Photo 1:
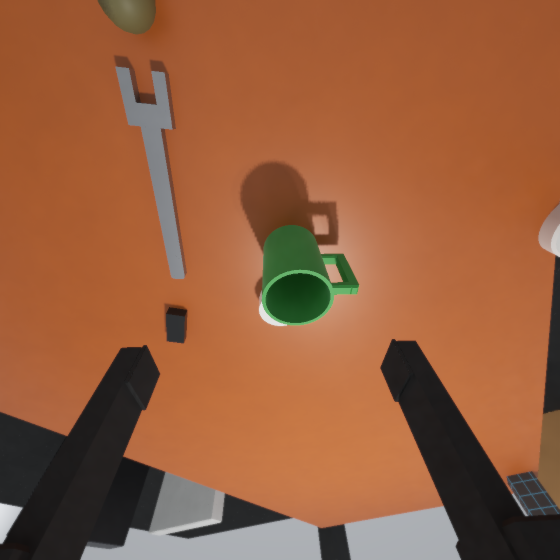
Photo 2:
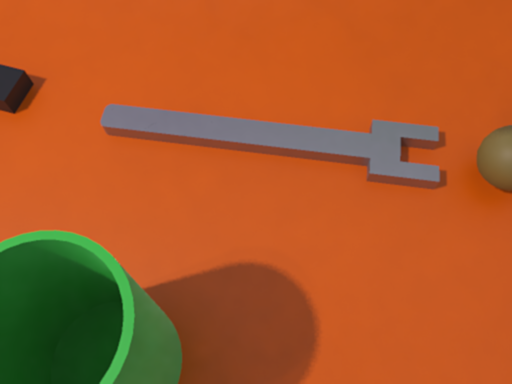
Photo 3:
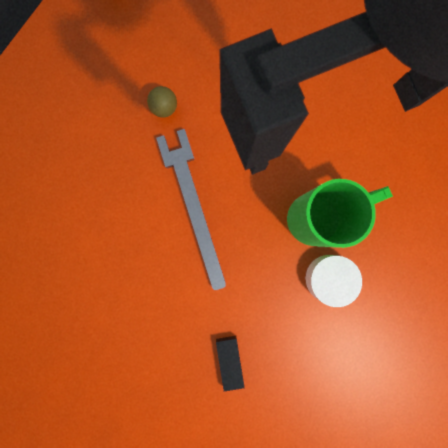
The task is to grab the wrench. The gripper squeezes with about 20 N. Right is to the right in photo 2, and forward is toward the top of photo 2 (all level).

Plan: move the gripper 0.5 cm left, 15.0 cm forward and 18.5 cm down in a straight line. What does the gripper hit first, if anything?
Nothing
